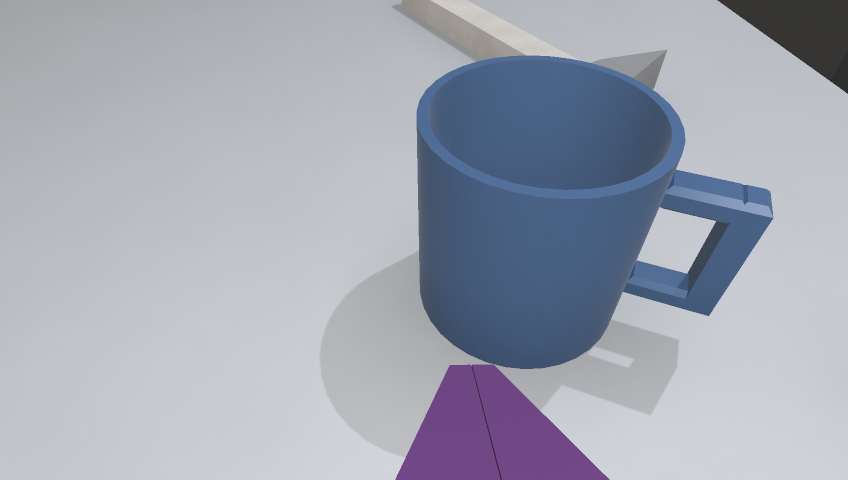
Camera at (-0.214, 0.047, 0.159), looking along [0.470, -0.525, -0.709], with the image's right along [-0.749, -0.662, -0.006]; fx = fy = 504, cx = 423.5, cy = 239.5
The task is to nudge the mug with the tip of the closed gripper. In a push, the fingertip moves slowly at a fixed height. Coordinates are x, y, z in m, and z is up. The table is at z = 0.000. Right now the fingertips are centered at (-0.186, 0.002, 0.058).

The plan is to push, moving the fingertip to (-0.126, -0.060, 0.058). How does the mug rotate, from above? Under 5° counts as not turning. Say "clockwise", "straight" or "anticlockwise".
clockwise
